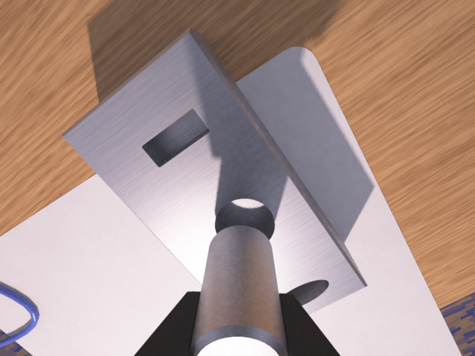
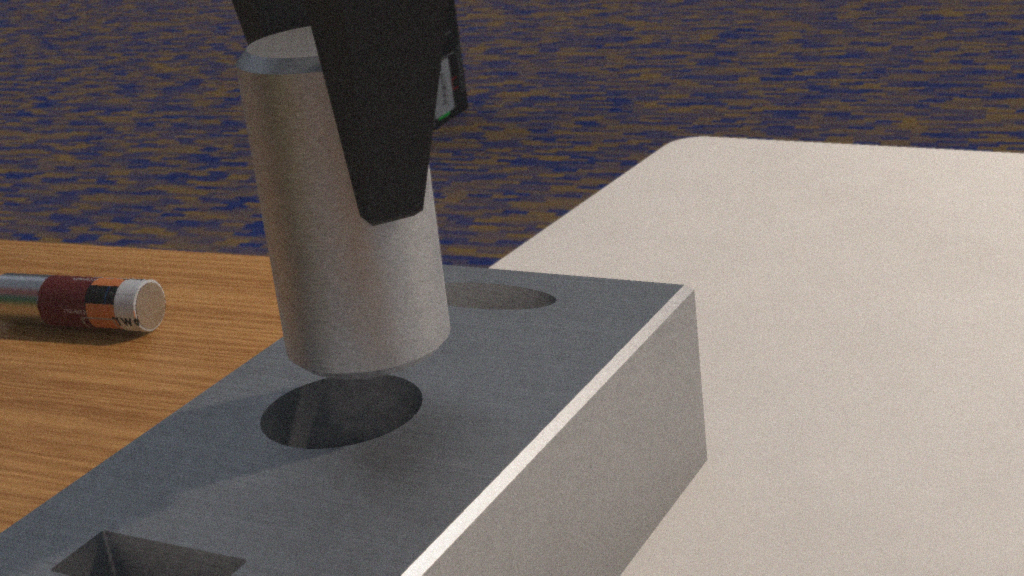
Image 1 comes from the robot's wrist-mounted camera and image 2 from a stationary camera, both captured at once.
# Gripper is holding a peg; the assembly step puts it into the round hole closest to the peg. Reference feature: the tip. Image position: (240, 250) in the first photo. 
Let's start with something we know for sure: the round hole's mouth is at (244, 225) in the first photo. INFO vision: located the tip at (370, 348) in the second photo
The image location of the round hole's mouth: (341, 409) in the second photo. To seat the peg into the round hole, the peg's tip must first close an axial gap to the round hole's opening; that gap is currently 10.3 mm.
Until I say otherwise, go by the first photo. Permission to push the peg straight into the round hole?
Not yet. Move the peg 2 mm to the right and 6 mm nearer to the camera. Then guide it straight in.
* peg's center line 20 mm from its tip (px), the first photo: (239, 282)
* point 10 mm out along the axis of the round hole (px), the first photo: (244, 237)
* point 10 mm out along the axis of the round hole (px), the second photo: (332, 357)
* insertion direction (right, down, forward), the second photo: [0.12, 0.92, 0.37]
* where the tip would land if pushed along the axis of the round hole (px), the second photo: (379, 402)
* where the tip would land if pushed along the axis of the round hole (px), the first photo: (240, 237)

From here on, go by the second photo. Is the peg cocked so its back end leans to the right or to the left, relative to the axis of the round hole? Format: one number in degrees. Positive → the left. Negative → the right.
-0.7
